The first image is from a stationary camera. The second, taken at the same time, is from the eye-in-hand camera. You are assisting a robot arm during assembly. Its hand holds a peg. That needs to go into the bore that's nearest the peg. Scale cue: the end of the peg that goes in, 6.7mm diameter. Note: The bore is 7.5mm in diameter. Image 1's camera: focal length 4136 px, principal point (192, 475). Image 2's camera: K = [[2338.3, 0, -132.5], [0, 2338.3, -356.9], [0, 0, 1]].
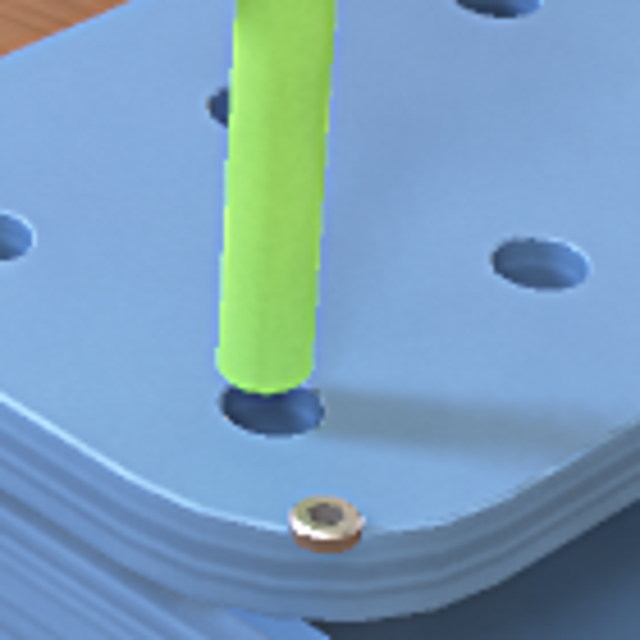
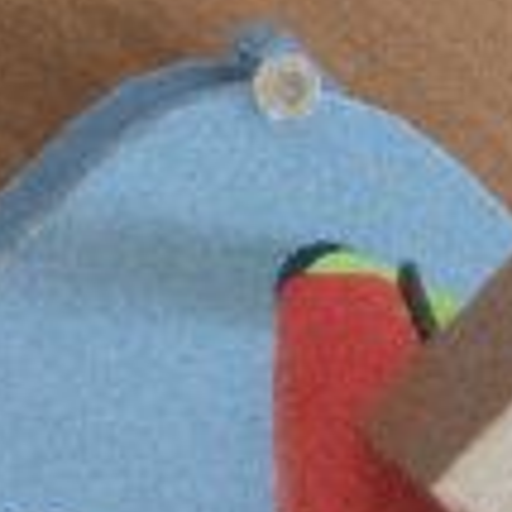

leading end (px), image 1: (264, 371)
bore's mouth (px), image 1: (272, 404)
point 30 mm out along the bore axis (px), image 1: (308, 36)
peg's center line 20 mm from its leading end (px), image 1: (278, 133)
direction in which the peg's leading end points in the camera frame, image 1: [-0.04, 0.80, 0.60]
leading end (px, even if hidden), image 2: (342, 297)
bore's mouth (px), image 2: (325, 293)
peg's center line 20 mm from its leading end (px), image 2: (404, 334)
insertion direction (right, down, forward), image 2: [0.04, 0.12, 0.99]
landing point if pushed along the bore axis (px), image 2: (336, 291)
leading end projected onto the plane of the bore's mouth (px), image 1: (261, 405)
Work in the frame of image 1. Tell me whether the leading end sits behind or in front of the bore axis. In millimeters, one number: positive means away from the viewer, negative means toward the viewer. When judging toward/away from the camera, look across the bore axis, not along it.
0
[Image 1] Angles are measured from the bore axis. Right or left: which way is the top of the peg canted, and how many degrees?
Left, 2 degrees
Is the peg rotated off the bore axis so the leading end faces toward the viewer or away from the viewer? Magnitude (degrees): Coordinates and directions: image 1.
2 degrees away
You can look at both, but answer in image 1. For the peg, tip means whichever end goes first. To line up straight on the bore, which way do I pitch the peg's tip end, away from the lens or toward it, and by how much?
Toward the lens, 2°
